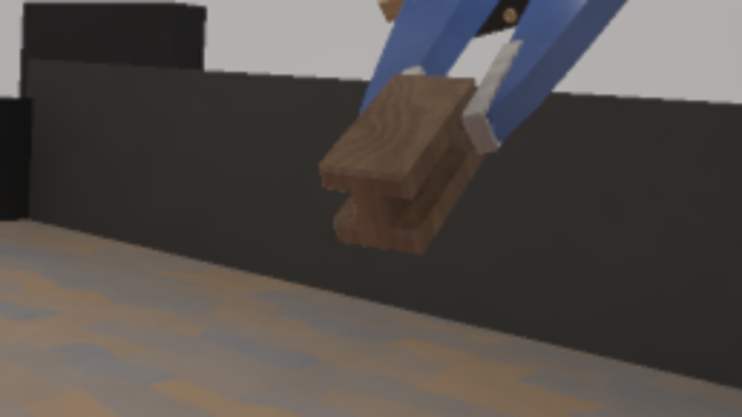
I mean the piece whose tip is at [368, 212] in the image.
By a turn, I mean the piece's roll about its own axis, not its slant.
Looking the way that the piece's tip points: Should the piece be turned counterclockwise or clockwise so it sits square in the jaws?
clockwise
